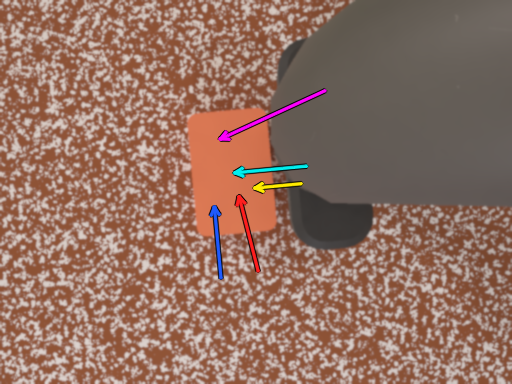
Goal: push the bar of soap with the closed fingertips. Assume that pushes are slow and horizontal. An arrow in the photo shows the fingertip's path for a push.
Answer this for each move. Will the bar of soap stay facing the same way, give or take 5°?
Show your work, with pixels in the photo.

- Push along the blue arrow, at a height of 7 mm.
Center of mass: [232, 172]
Path: [220, 277] to [214, 207]
Looking along the push, its line passes 16 mm left of the center of mass.
Pushing on the left turns it clockwise.
Answer: No
